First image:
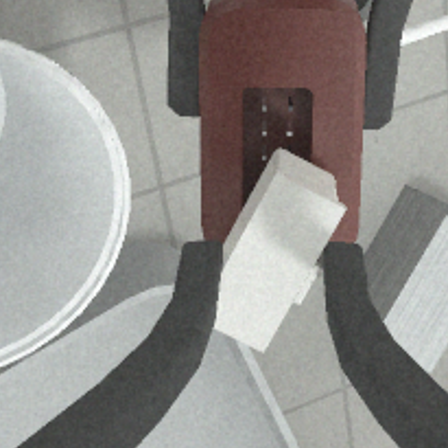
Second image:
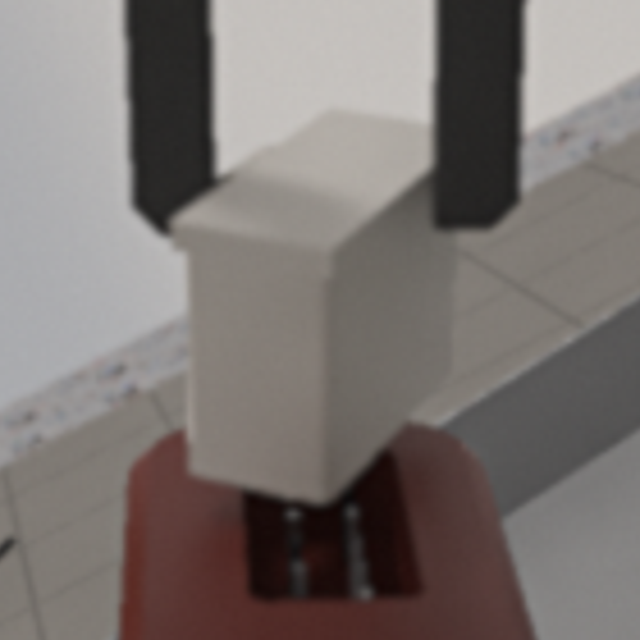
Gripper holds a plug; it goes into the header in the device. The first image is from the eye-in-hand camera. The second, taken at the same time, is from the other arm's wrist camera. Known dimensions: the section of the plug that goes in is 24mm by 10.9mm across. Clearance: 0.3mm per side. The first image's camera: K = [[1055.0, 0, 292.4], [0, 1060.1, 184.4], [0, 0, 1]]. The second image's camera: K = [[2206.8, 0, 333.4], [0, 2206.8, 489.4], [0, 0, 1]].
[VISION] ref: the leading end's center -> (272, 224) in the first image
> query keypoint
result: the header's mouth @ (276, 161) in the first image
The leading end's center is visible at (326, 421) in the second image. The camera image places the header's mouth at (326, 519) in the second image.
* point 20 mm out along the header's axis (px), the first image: (275, 206)
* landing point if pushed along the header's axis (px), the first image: (272, 216)
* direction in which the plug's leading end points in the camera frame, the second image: [-0.02, 0.88, 0.47]
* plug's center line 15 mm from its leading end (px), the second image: (329, 227)
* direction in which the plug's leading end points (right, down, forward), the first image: [0.00, -0.28, 0.96]
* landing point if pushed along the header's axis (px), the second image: (326, 462)

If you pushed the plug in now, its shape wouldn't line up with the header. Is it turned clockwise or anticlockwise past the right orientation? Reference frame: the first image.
It's turned clockwise past it.

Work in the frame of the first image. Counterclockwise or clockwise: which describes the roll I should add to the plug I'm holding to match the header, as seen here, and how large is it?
Counterclockwise, 27°.
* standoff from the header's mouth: 0.0033 m

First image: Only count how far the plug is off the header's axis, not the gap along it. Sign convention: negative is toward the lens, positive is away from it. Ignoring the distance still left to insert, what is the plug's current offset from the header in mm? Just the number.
9.7

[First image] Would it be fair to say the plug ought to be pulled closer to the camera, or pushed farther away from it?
pulled
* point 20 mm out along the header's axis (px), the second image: (327, 242)
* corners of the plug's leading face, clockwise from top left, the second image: (183, 475), (325, 345), (456, 371), (327, 508)

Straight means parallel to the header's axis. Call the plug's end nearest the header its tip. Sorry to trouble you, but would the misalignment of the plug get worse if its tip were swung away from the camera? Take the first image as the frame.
Yes

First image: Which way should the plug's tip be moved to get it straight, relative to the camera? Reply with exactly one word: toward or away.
toward

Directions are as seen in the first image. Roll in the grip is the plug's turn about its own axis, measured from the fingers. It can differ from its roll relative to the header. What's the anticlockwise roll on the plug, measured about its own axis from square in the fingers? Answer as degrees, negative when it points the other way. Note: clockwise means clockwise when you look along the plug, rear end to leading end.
-27
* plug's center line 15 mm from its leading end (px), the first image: (270, 255)
